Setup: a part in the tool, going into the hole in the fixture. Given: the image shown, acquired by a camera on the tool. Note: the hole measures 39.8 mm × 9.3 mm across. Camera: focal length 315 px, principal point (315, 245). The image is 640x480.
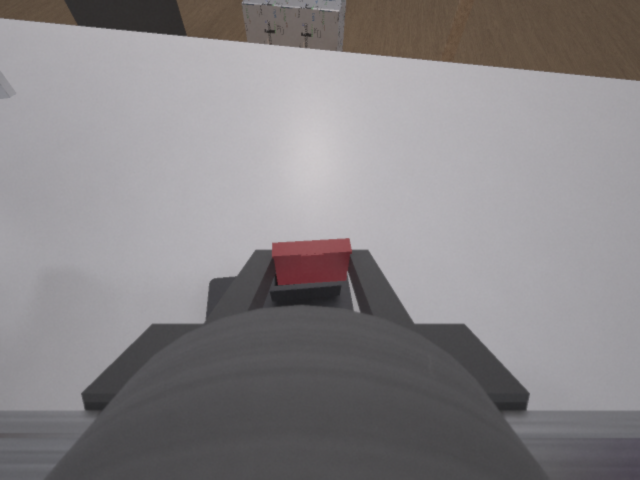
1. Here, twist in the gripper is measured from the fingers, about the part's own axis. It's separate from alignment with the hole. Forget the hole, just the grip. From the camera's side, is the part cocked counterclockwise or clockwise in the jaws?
counterclockwise
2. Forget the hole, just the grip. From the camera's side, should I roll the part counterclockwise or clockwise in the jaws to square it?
clockwise
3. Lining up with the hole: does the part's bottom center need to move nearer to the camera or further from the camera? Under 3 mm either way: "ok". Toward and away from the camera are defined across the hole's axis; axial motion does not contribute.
Further
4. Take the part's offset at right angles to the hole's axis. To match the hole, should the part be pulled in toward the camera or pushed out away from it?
Pushed out
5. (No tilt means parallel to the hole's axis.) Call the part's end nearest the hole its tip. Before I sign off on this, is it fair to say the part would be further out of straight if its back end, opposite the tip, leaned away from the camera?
Yes
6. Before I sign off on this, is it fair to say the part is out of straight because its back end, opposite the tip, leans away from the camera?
Yes
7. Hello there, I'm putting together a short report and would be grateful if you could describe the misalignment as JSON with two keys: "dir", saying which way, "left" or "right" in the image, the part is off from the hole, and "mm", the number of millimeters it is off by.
{"dir": "right", "mm": 4}
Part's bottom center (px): (311, 277)
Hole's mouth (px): (304, 277)
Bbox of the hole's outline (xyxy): [274, 268, 335, 286]
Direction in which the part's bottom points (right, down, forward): [0.00, 0.64, 0.77]
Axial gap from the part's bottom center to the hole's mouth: 22 mm
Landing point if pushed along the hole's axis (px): (311, 293)
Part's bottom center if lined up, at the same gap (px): (304, 259)
